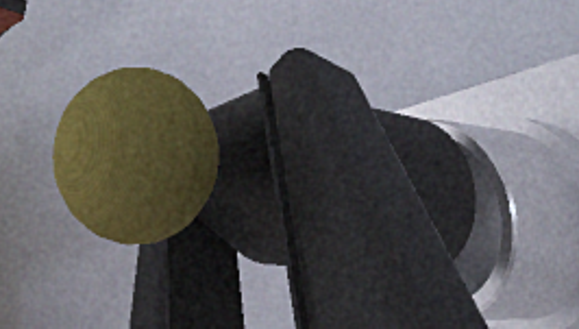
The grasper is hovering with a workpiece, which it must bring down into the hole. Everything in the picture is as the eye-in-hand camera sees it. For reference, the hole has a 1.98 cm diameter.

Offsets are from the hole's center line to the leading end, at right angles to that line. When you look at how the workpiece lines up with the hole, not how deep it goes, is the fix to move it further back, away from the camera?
Yes

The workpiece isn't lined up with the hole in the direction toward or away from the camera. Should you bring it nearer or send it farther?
Farther

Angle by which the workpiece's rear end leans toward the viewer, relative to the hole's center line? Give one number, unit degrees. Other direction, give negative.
4

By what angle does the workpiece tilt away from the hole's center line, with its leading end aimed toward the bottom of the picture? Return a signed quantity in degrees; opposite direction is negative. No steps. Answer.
2

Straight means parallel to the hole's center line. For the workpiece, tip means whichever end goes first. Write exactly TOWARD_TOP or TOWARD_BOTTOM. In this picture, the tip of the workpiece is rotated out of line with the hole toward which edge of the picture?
TOWARD_BOTTOM

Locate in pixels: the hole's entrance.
(433, 215)

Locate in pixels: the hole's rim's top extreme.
(430, 133)

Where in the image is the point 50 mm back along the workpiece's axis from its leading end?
(85, 145)

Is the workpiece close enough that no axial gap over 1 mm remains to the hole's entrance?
No

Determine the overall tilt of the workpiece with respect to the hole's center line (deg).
4°
